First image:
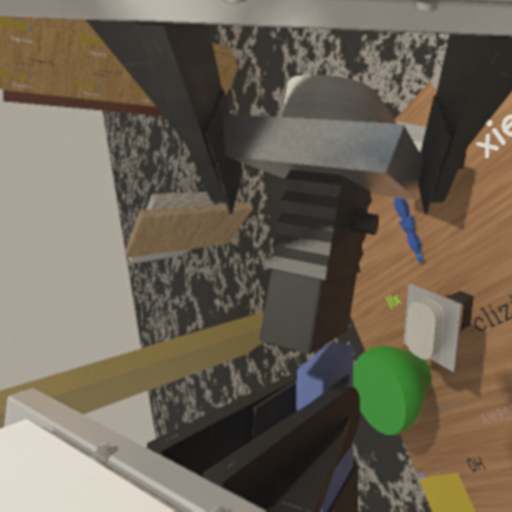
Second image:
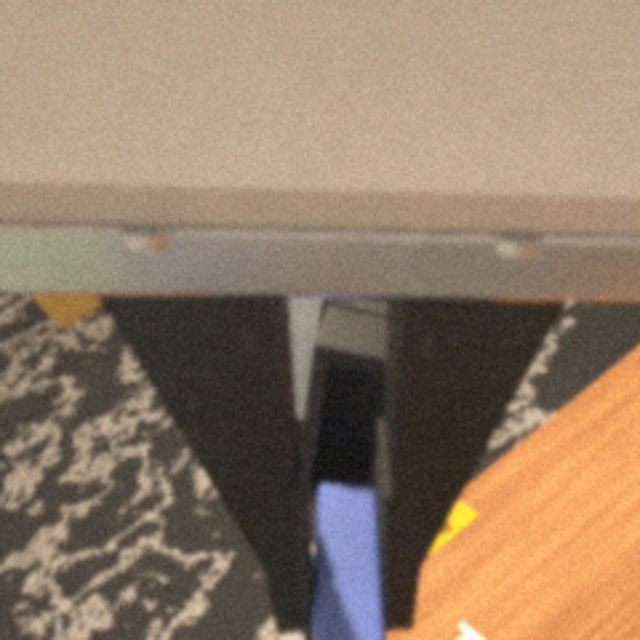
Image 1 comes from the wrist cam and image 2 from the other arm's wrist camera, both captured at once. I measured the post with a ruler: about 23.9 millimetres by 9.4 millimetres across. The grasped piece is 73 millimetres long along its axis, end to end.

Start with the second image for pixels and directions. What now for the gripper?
Tilt the grasped piece's tail end 5.1° left and 9.3° towards the camera, pivoting on its leading end. Twist it 4.0° clockwise, as seen from its tail end. Move the grasped piece 1 mm left and 13 mm away from the camera. Then push it straight on.

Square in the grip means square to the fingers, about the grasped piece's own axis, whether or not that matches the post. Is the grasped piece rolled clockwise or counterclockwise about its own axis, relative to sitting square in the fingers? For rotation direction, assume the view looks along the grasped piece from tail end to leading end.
Clockwise
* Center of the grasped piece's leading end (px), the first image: [307, 335]
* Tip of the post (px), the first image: [327, 357]
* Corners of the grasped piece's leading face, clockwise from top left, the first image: [256, 340], [306, 319], [349, 331], [310, 355]
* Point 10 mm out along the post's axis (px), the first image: [327, 326]
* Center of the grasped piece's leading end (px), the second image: [347, 436]
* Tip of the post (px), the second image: [341, 536]
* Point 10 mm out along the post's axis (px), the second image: [341, 499]
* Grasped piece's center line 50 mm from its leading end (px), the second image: [364, 335]
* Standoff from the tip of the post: 12 mm
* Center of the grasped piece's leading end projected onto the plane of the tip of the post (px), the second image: [347, 480]
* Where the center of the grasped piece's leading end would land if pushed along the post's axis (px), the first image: [307, 375]
